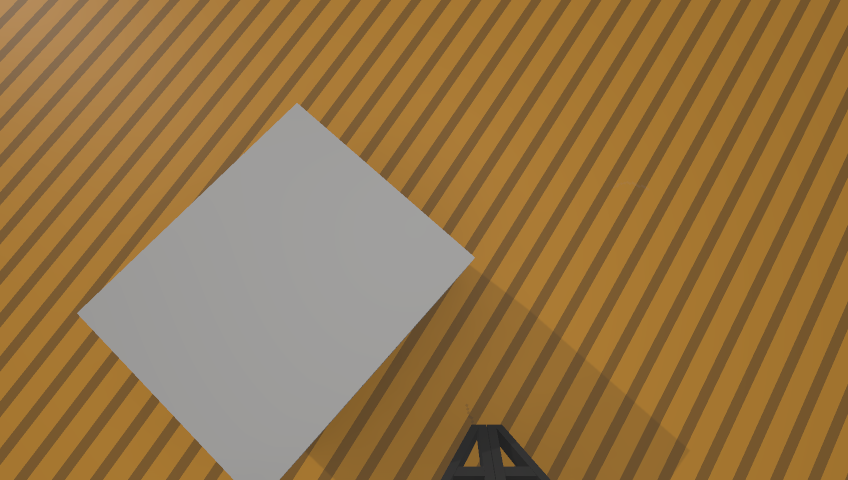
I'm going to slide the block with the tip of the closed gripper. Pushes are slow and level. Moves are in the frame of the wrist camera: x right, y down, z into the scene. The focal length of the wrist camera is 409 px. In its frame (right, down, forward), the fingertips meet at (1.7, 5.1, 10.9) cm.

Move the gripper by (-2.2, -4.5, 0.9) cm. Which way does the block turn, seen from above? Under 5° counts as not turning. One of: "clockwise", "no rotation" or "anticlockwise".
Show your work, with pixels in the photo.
The push goes from (486, 430) to (406, 259).
In the photo, it goes mostly up.
The center of mass is at (301, 290). Projected to the push's height, it's at (305, 291).
The push's line passes right of the center of mass.
Pushing up, right of the center of mass, turns it counterclockwise.
Answer: anticlockwise
